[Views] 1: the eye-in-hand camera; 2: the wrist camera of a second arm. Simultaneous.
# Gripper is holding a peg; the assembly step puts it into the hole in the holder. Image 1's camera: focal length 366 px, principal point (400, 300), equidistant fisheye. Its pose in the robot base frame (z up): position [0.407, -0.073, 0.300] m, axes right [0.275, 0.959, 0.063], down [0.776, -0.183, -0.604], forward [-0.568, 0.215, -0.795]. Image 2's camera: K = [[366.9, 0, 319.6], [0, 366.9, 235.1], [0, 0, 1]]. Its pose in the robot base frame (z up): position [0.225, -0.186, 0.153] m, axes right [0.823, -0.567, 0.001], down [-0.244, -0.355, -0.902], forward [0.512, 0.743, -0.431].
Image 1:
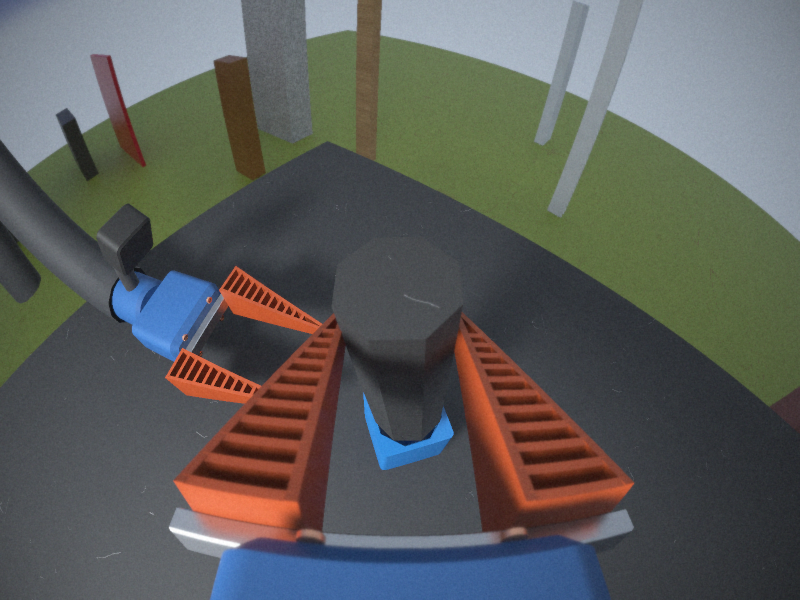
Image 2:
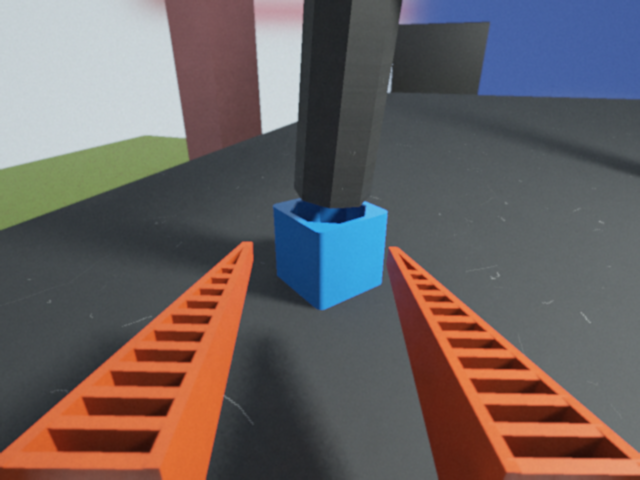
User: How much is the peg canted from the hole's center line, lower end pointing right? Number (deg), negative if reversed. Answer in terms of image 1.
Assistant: 5.2
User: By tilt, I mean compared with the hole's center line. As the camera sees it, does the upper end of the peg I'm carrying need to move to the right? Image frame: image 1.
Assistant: Yes
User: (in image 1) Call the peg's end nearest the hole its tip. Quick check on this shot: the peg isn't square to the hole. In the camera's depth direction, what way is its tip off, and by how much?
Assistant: Away from the camera, 4.3°
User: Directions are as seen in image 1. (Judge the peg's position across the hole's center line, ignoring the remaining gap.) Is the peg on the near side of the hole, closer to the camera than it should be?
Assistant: Yes
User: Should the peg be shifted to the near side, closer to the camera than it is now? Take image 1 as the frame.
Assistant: No
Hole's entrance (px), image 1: (407, 413)
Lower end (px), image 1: (407, 410)
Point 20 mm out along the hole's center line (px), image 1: (410, 402)
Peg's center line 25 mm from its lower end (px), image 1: (406, 396)
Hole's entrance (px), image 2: (329, 208)
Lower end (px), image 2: (331, 192)
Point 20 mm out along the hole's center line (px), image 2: (329, 173)
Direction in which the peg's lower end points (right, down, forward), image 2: [-0.08, 0.86, 0.50]
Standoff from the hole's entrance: 10 mm
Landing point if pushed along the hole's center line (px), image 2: (331, 208)
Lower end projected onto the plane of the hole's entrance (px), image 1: (406, 415)
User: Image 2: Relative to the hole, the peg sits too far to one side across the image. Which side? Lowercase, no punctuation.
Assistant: right
